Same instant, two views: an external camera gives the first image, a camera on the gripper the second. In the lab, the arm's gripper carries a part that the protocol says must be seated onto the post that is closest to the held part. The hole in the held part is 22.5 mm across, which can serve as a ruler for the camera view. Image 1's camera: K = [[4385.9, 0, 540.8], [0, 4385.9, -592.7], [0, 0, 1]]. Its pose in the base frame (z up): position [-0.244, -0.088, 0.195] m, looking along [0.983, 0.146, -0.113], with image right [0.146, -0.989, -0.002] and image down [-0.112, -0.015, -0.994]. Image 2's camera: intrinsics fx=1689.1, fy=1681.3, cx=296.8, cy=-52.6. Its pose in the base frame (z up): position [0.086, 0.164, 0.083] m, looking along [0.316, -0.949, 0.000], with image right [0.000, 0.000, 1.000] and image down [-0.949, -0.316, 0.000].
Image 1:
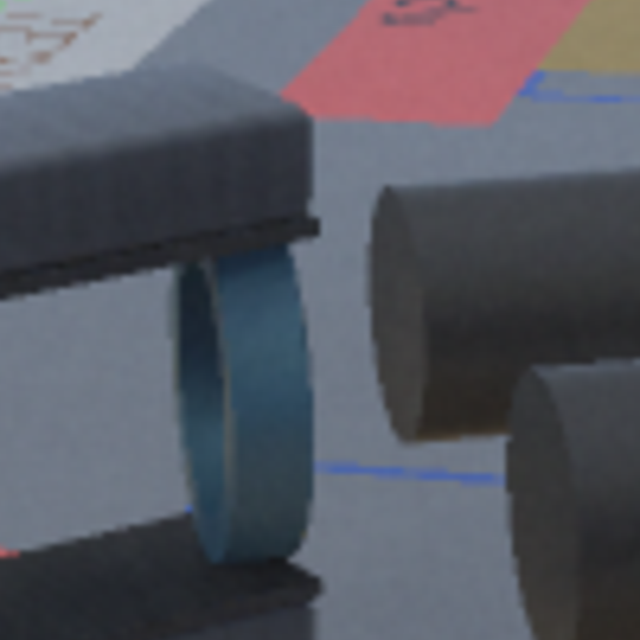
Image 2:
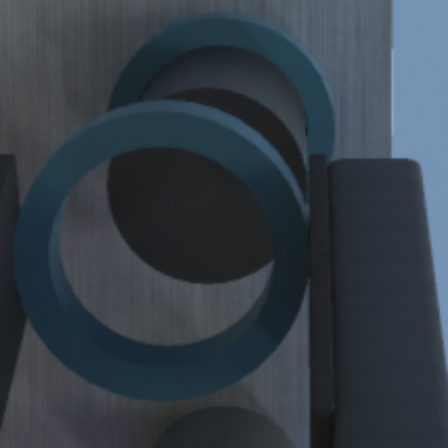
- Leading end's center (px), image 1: (279, 377)
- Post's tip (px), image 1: (396, 314)
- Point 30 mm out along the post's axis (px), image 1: (52, 343)
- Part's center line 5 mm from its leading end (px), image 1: (222, 382)
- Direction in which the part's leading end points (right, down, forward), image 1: [0.97, -0.04, 0.25]
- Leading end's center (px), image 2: (167, 240)
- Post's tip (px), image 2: (207, 186)
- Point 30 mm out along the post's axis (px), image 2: (189, 258)
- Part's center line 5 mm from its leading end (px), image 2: (162, 252)
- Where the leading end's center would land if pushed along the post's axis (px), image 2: (174, 214)
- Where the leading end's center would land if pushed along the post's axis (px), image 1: (404, 366)

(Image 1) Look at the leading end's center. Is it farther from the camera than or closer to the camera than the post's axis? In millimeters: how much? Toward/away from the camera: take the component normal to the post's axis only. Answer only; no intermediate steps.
1.9 mm closer

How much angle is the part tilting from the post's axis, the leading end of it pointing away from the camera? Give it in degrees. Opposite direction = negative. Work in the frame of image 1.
-0.2

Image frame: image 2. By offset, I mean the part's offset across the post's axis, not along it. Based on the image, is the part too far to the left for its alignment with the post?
Yes

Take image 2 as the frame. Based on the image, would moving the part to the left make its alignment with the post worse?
Yes
